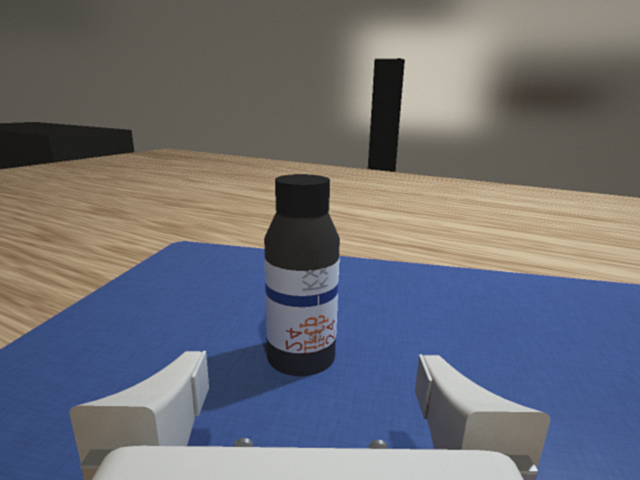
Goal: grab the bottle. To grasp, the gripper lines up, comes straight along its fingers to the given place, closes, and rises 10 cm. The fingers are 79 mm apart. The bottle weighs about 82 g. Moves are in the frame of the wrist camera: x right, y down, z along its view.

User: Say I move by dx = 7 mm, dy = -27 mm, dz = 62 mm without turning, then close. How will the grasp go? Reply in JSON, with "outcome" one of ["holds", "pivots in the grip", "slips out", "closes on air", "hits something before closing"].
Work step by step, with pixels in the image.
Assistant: Open fingertips: [253, 280] and [402, 283]
Their height above the table: 52 mm
Way in: clear.
The fingers overlap it by 11 mm from their tips.
They meet a corner or a slope.
That's too steep for friction to hold.
Answer: {"outcome": "slips out"}
